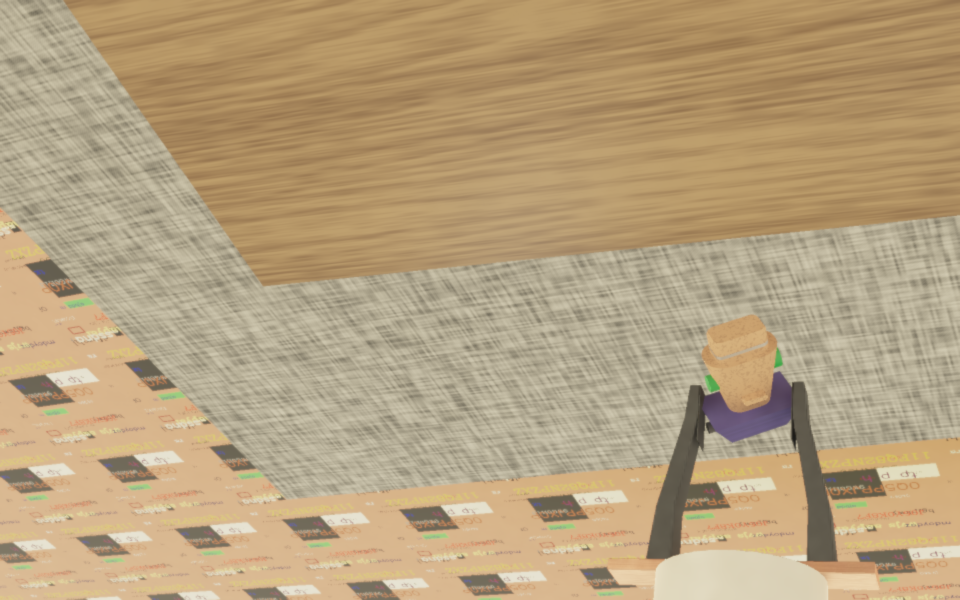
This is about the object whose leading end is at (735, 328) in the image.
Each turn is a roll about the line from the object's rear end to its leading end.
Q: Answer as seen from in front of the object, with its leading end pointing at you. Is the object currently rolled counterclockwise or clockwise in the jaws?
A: counterclockwise
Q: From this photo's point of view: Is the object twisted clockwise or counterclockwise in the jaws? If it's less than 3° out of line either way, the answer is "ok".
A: counterclockwise
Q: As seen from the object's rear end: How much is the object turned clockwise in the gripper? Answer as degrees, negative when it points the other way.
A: 27
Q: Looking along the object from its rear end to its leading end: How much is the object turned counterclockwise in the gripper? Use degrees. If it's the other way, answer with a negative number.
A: -27
